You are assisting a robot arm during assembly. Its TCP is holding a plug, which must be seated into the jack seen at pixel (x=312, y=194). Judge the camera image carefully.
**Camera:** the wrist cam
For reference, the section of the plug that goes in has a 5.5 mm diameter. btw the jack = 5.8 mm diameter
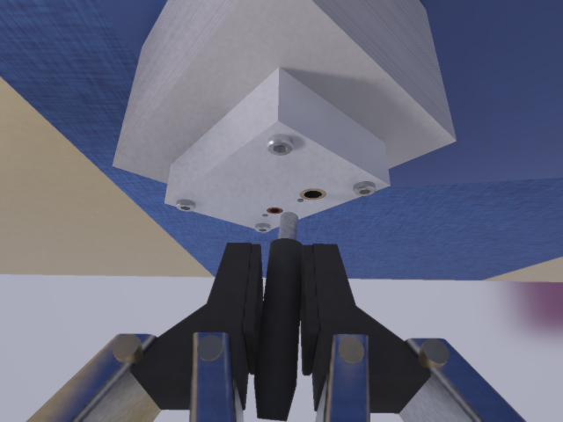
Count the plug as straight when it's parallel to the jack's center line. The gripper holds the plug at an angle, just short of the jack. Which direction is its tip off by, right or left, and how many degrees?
Right, 3 degrees
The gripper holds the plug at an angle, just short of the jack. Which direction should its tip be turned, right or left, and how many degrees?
Left, 3 degrees
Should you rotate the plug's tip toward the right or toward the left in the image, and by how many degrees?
Toward the left, 3°
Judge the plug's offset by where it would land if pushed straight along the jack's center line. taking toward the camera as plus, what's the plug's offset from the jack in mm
+1.5 mm
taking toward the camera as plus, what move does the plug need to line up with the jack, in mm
-1.5 mm
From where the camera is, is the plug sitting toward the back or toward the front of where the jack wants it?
front
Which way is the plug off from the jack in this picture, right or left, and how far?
Left, 7.4 mm
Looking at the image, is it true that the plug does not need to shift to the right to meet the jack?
No
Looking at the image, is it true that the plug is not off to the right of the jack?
Yes
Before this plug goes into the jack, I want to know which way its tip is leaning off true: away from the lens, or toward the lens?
Away from the lens
